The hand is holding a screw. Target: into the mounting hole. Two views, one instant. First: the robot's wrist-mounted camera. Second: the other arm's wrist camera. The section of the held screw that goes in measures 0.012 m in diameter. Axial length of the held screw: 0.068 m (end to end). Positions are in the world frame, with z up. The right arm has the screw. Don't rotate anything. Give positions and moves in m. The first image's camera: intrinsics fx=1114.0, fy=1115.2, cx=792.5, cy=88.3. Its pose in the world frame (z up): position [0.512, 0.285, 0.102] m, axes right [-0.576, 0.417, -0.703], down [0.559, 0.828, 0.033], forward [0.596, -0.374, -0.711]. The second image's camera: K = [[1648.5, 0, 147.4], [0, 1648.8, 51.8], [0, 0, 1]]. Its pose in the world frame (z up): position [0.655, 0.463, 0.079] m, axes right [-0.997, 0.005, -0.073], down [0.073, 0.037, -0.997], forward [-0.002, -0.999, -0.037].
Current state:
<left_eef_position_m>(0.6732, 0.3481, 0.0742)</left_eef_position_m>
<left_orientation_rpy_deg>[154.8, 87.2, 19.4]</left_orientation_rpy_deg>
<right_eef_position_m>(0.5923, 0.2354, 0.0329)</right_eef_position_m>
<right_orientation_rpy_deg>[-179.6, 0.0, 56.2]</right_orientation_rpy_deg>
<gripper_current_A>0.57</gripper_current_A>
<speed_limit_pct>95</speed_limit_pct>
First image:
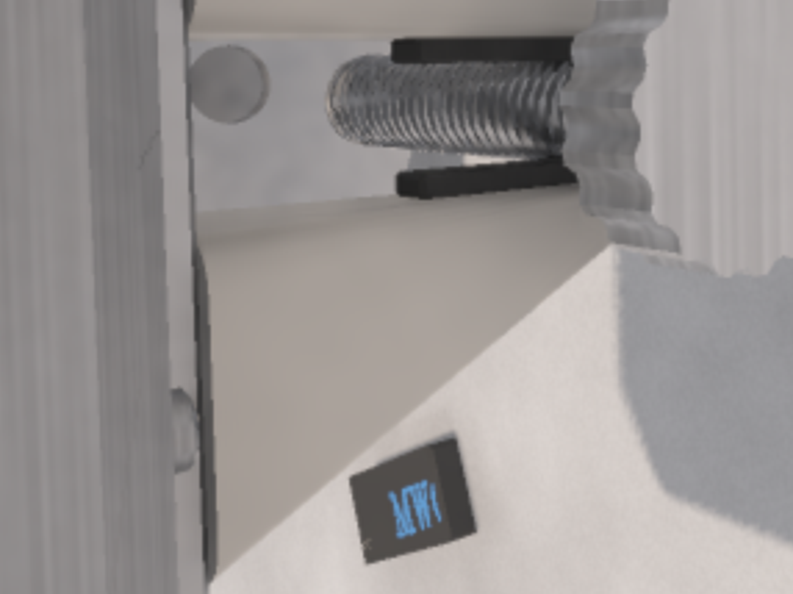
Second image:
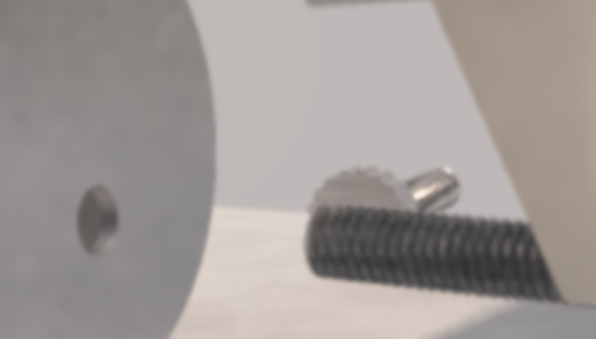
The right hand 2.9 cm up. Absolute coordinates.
(0.5923, 0.2354, 0.0619)

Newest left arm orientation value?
[154.8, 87.2, 19.4]
